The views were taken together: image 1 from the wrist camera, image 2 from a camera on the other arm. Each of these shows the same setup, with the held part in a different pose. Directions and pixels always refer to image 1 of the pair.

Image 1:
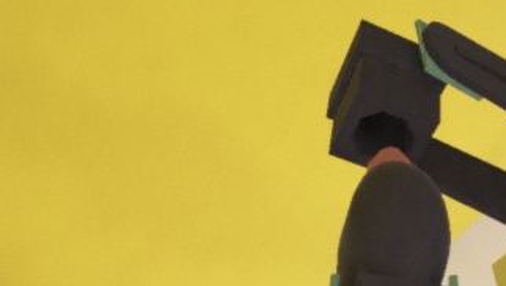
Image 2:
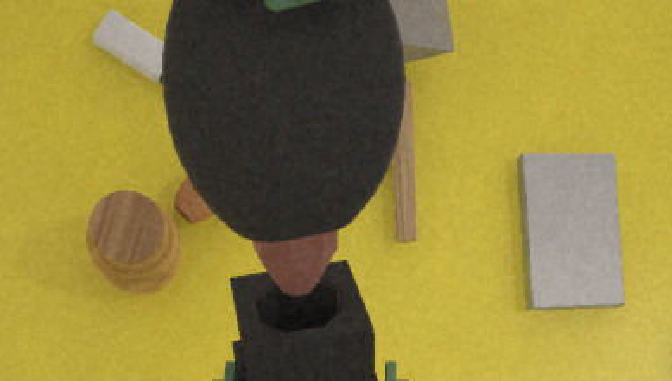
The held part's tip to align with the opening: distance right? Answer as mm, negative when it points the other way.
-1.9
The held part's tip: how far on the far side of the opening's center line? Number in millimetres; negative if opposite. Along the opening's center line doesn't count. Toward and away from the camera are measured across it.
0.8
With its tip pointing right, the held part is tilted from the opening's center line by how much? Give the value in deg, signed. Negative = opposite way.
-3

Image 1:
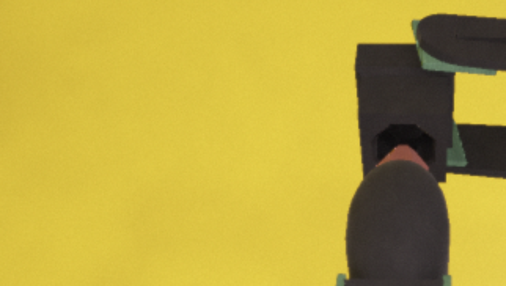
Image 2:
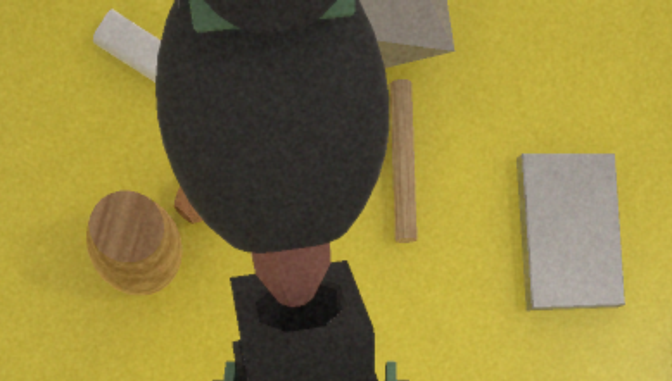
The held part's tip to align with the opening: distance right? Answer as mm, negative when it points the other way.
0.1
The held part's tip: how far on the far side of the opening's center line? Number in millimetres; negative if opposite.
0.4
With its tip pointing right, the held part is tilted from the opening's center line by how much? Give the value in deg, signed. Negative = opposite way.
0

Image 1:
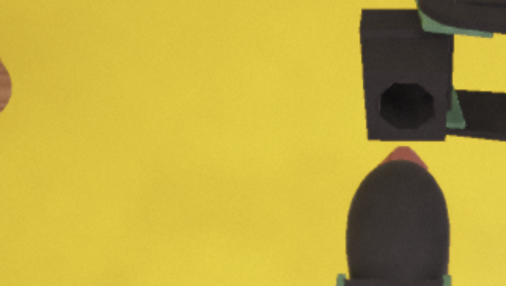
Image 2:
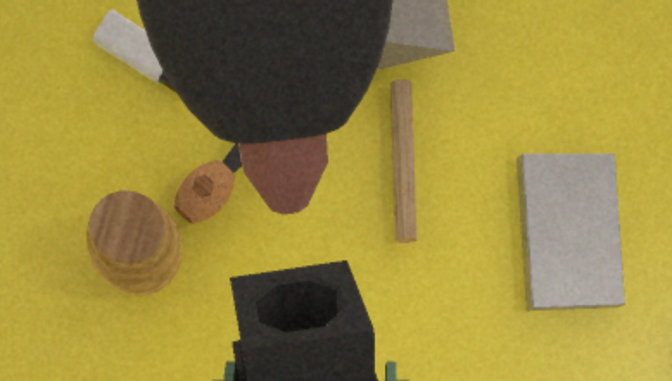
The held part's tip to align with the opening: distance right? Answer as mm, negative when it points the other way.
0.0
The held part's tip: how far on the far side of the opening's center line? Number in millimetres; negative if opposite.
0.0
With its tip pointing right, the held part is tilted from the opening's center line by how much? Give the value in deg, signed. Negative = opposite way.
0

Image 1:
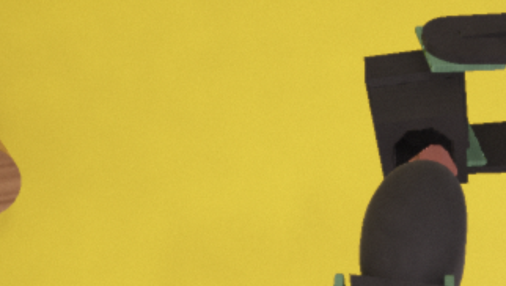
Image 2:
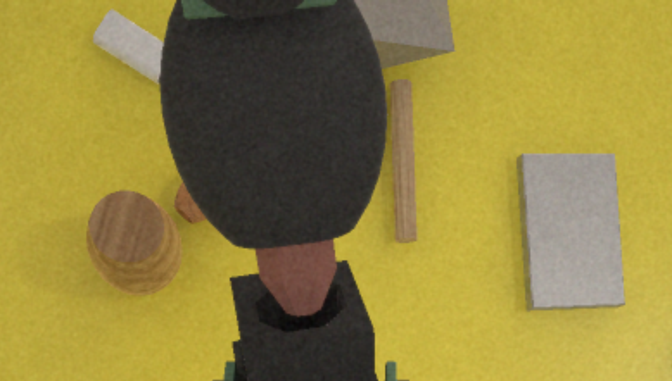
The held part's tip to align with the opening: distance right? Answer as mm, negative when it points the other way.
-2.8
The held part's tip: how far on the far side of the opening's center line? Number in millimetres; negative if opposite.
-0.5
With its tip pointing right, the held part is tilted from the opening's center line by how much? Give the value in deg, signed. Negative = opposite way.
13

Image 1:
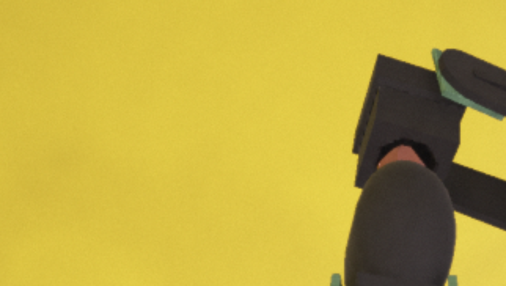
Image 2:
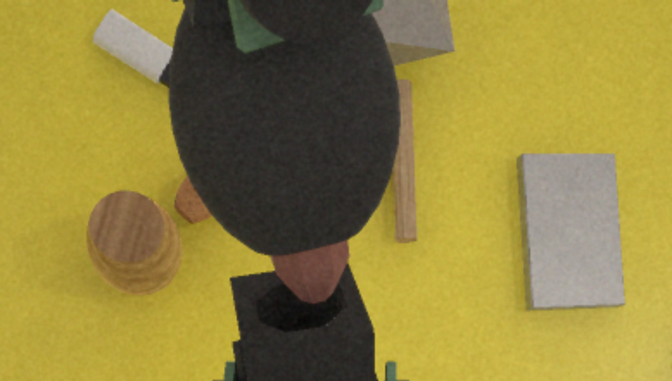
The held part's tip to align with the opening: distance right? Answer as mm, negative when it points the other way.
0.6
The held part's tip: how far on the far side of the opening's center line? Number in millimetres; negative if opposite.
-3.1
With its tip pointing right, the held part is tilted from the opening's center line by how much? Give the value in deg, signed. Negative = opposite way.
-1

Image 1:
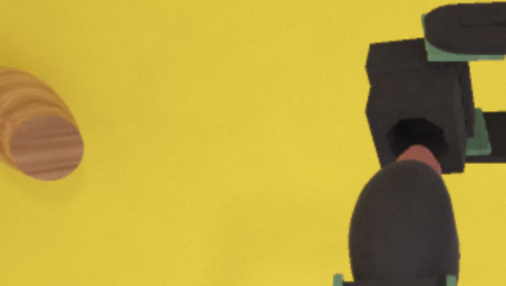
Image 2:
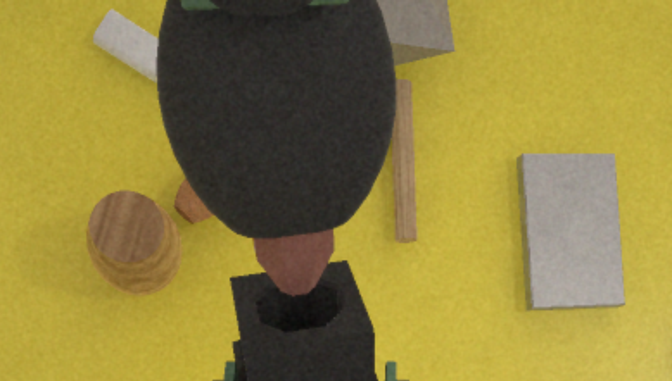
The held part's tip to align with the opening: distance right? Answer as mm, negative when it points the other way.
-0.8
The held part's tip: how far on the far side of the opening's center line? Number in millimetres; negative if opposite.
-0.2
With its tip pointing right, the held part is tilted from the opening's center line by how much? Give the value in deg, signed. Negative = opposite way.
0
